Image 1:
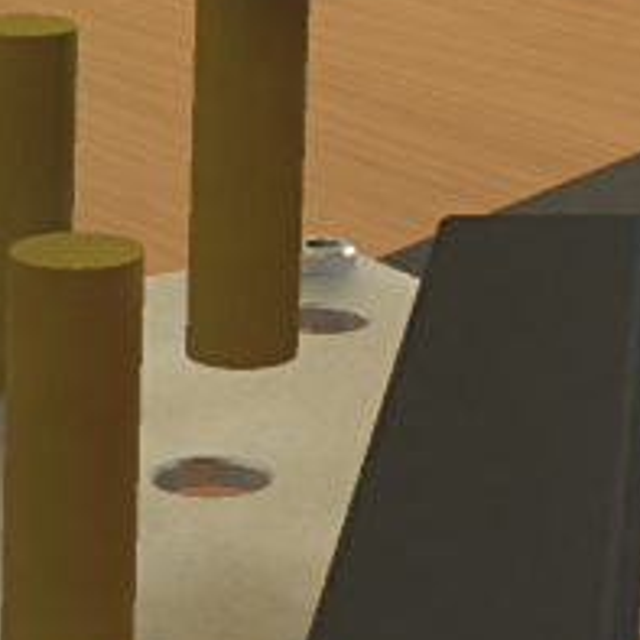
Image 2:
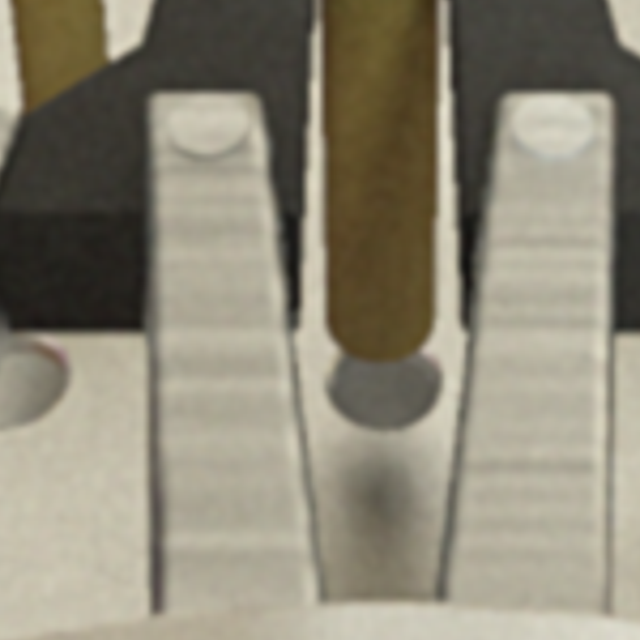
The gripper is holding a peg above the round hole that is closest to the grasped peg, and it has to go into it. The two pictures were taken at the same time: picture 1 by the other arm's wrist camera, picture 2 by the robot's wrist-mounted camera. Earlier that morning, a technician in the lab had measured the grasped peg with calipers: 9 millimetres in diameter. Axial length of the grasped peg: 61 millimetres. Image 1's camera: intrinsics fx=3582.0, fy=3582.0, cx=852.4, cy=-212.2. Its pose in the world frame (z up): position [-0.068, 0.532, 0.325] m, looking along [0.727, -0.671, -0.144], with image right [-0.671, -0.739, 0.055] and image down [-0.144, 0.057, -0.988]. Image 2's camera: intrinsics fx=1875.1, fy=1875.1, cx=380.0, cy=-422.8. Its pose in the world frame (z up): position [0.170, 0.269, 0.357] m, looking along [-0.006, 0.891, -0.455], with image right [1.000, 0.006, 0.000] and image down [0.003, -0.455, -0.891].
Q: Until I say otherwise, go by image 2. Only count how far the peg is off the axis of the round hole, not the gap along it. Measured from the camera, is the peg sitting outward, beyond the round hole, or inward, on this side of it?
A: Inward
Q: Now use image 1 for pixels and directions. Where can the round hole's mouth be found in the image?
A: x=211, y=476
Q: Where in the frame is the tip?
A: x=241, y=353
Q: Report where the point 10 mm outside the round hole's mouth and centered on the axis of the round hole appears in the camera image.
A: x=215, y=357
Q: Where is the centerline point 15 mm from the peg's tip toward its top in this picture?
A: x=247, y=172
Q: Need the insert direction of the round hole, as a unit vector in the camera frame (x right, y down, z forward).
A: [-0.06, 0.99, 0.14]
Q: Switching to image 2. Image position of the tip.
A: x=380, y=317
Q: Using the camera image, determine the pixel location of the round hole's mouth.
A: x=384, y=380
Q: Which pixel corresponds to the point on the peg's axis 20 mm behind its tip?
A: x=380, y=129
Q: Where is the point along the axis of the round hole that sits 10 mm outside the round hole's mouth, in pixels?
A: x=384, y=295
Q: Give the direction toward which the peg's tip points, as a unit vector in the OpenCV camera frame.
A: [0.00, 0.89, 0.45]
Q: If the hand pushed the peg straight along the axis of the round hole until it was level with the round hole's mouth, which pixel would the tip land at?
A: x=380, y=403
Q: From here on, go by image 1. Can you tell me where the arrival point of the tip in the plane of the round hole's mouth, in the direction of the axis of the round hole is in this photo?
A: x=237, y=472
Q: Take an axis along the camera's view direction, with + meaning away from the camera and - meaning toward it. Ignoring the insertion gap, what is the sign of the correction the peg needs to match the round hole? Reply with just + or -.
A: -
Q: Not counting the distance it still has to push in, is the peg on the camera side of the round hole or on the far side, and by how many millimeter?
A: On the far side, 1.0 mm.
